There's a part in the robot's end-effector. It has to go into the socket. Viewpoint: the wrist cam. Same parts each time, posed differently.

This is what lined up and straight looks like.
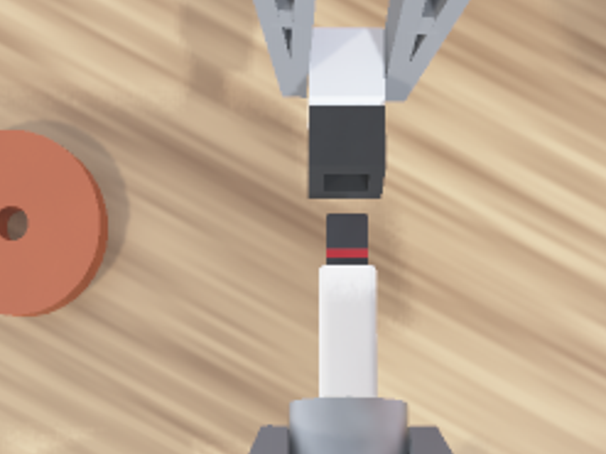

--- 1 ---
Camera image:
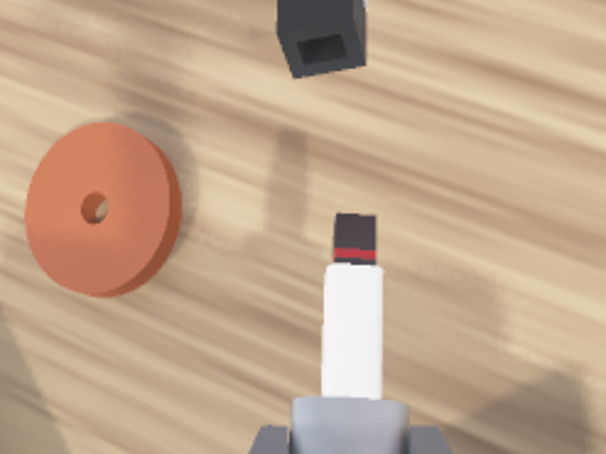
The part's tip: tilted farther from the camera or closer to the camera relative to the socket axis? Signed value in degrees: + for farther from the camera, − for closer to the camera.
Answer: -6

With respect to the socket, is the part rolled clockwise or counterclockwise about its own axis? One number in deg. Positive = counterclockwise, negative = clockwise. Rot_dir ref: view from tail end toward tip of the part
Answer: -19

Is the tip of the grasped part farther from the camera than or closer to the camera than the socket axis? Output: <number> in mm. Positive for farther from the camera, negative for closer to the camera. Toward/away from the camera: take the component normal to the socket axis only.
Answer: 9.8
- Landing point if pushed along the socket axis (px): [356, 101]

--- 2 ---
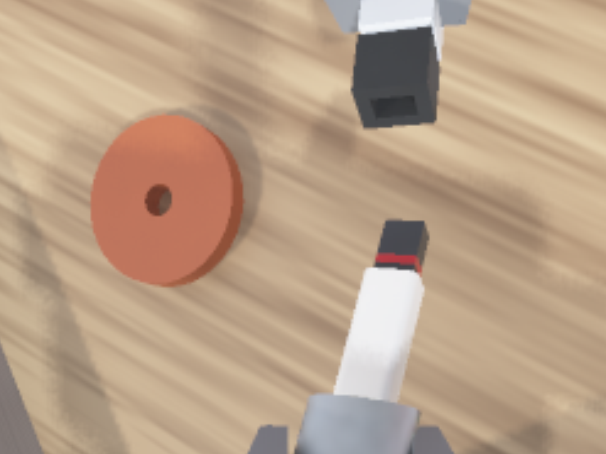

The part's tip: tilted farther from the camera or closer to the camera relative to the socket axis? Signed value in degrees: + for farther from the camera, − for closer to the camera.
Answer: 0

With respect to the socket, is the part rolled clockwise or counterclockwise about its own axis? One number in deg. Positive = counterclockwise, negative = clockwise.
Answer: 2

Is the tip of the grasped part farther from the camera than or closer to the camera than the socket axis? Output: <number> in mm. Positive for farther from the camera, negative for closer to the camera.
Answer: 2.8
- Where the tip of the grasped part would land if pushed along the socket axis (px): [417, 121]

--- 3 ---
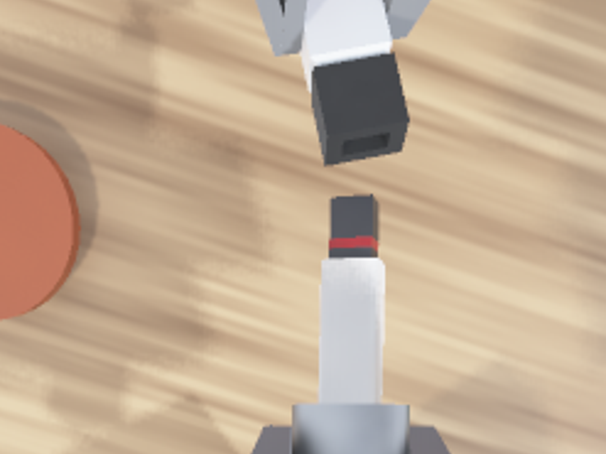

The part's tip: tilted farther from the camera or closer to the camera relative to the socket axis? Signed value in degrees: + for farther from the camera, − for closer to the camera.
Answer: -4

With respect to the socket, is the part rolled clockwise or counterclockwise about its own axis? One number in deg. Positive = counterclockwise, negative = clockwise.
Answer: 18

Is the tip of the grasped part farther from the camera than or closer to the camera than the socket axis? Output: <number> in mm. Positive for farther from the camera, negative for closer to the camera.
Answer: 0.4
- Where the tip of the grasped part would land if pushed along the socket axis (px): [344, 151]

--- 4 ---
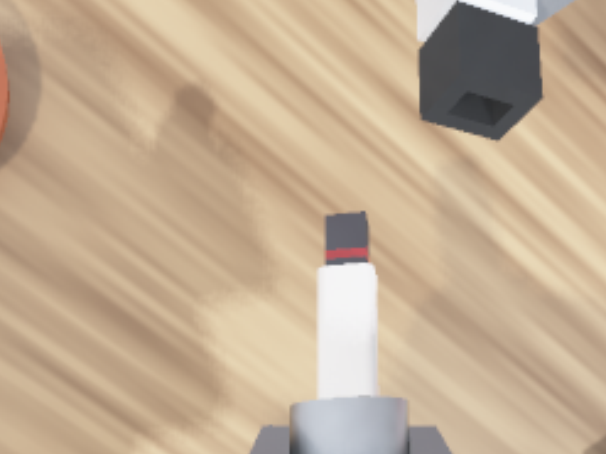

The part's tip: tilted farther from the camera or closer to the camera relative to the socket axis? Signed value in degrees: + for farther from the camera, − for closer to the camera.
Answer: -1

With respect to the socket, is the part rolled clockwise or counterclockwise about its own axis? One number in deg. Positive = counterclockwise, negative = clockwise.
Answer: 33

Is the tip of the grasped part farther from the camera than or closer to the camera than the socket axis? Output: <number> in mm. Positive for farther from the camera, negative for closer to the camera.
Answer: 22.2
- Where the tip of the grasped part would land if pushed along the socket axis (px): [347, 218]

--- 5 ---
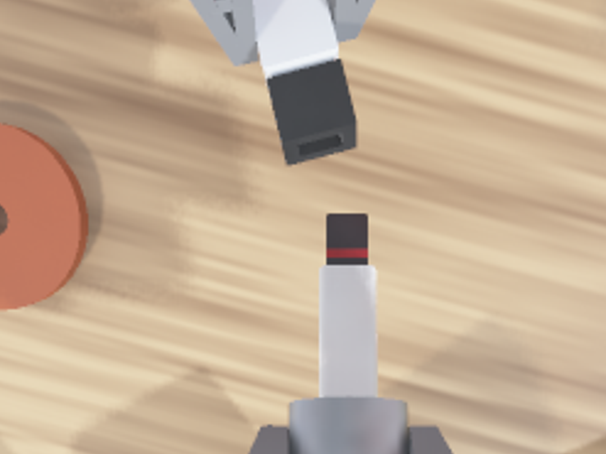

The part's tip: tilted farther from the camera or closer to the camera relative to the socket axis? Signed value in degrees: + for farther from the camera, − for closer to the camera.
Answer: 13

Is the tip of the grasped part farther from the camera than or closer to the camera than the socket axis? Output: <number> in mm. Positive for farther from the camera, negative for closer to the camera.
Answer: -1.1
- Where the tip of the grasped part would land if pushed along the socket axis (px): [326, 140]

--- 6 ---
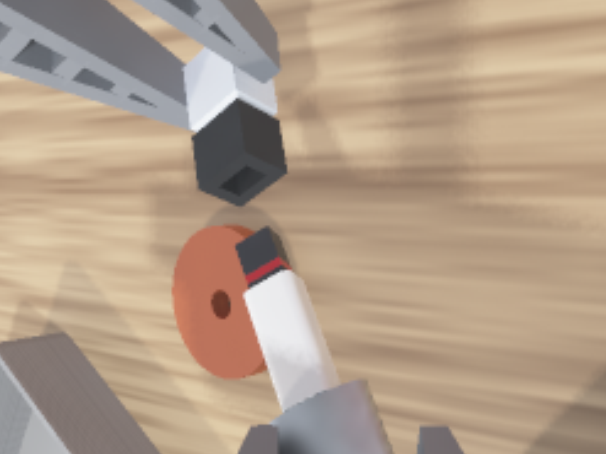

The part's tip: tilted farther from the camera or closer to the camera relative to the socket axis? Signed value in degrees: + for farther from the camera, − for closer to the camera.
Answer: 3

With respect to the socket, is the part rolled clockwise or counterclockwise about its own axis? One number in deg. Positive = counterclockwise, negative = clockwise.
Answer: -18

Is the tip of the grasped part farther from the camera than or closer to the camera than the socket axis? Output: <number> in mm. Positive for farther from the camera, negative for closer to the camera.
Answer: -3.0
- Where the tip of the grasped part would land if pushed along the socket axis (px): [246, 168]

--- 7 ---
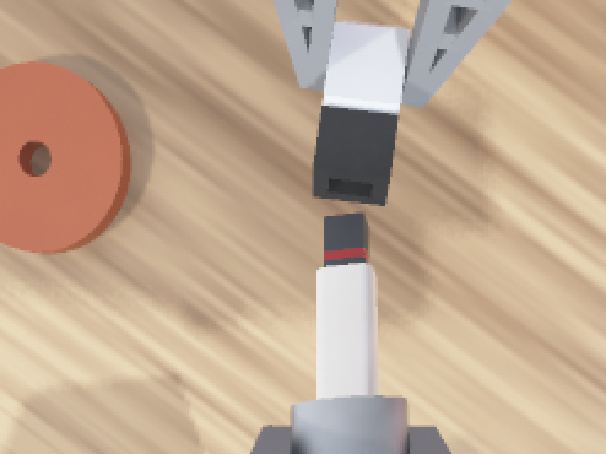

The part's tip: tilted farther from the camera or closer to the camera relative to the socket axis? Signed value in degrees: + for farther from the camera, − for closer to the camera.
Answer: 6

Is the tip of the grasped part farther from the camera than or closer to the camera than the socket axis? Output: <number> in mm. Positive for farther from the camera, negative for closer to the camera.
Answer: 0.2
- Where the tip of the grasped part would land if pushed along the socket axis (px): [350, 188]
